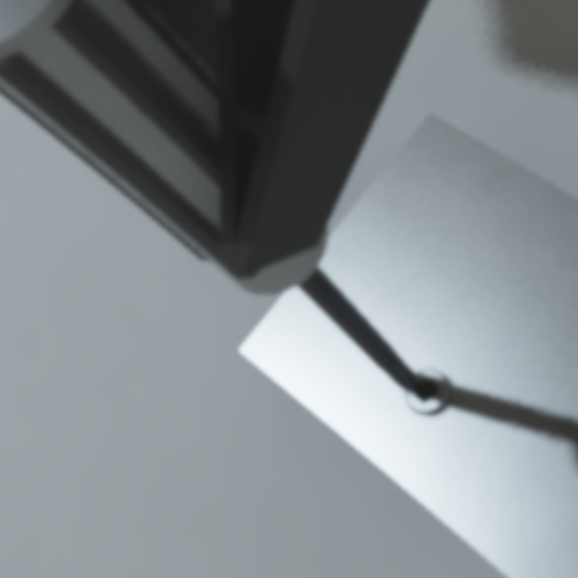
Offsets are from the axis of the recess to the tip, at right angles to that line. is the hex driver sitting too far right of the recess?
no
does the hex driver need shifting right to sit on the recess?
yes
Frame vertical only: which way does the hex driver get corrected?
Toward the bottom
